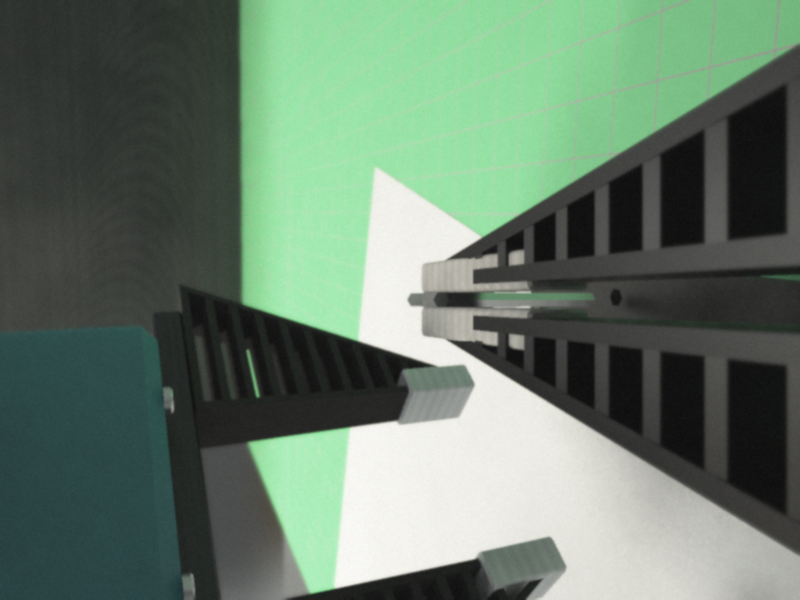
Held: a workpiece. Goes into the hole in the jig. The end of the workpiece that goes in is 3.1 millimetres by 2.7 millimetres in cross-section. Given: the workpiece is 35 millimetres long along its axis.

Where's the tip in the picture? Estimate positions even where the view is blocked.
(590, 299)
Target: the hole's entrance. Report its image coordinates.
(615, 297)
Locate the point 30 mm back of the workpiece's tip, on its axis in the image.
(456, 299)
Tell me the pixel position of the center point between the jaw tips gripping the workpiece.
(444, 299)
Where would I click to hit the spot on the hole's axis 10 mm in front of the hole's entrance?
(574, 298)
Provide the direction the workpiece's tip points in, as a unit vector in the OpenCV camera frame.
[0.94, 0.00, 0.35]
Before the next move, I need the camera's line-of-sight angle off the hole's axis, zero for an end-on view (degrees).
51 degrees
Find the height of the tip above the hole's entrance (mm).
6 mm
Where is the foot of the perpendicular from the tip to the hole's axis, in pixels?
(592, 298)
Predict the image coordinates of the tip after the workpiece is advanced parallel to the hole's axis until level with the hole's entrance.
(614, 299)
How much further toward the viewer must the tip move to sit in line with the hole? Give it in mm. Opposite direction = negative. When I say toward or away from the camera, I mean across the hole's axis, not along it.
0
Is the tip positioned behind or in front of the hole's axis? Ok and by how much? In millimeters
0 mm
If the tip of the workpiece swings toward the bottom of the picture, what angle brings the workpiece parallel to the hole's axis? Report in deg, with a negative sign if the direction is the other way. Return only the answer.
-1
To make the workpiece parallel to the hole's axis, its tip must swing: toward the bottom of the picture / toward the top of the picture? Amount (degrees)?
Up, 1 degree
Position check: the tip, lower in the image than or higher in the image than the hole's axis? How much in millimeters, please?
0 mm
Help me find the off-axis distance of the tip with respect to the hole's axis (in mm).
1 mm
